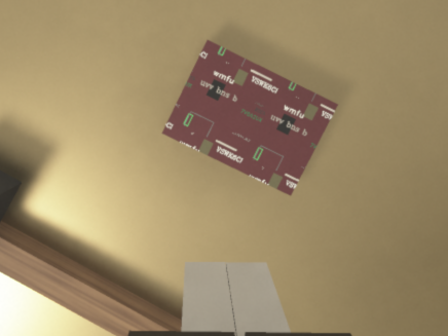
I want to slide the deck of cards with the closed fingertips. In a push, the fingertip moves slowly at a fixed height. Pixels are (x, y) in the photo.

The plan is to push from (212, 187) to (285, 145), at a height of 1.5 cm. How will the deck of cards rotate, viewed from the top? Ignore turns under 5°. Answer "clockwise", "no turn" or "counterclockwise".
counterclockwise
